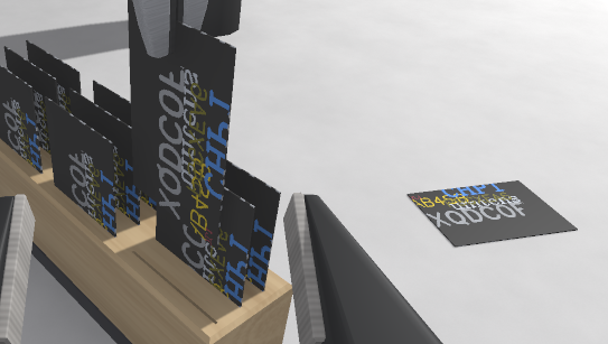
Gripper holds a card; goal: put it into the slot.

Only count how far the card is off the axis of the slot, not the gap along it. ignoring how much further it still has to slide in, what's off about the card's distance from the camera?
it's too far
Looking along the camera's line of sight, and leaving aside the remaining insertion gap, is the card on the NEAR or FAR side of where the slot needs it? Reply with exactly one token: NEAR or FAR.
FAR
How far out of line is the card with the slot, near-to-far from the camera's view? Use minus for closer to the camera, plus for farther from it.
+17.5 mm
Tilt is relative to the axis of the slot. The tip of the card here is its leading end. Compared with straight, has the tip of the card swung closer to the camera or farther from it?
farther
